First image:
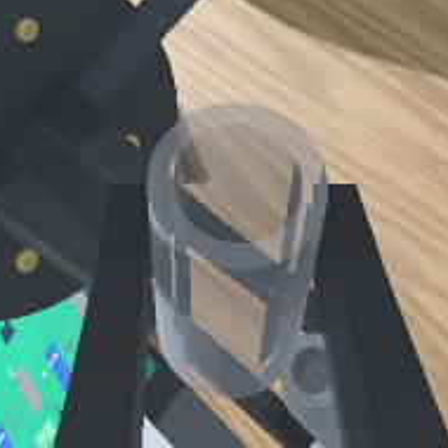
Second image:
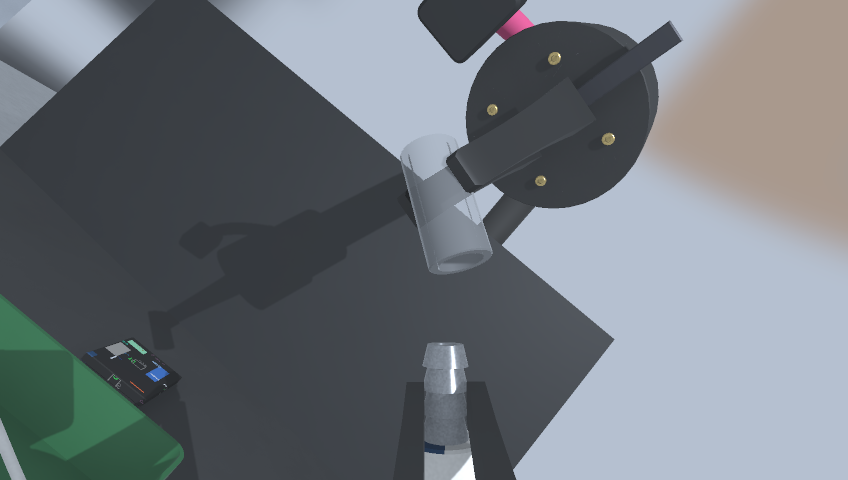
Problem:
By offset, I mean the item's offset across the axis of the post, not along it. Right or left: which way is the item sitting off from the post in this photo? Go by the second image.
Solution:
right
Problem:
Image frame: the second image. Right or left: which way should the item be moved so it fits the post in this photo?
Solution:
left
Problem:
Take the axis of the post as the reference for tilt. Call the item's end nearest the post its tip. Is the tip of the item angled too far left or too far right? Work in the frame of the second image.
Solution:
Too far right
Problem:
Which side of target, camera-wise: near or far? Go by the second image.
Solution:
Near.
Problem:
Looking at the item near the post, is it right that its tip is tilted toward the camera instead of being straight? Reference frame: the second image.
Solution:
Yes
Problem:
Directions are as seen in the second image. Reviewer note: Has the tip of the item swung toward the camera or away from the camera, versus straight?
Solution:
The tip has swung 12° toward the camera.
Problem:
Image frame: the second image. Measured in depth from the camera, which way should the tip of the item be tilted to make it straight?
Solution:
Away from the camera
